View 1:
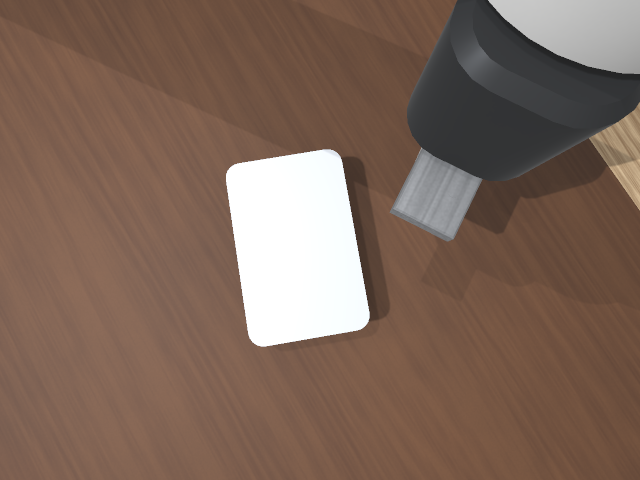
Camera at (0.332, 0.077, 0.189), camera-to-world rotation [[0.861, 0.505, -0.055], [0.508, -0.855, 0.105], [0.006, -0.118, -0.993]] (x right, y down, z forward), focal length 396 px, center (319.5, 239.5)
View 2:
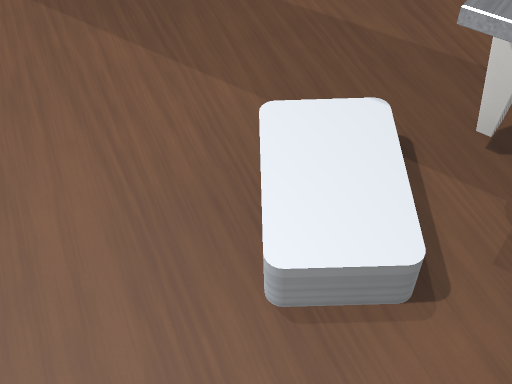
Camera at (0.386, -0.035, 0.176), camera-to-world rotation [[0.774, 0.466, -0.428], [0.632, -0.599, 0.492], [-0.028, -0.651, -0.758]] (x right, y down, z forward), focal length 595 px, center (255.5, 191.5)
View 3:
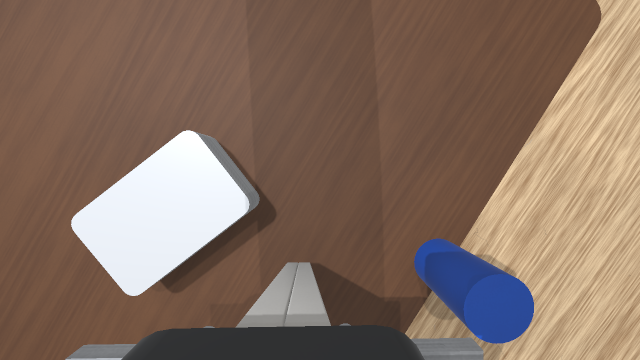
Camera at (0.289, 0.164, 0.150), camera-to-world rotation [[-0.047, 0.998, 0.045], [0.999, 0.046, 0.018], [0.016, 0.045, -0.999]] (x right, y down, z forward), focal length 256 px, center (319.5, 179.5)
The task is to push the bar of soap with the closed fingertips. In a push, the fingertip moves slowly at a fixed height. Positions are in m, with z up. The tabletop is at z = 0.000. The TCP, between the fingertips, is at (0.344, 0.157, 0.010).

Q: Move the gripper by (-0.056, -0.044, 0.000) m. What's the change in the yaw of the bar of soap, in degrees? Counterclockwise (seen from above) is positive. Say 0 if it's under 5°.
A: 35

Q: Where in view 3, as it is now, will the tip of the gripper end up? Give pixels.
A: (222, 162)

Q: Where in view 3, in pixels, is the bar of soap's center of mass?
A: (173, 210)

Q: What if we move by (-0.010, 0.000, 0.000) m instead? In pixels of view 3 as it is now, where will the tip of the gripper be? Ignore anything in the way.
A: (299, 248)
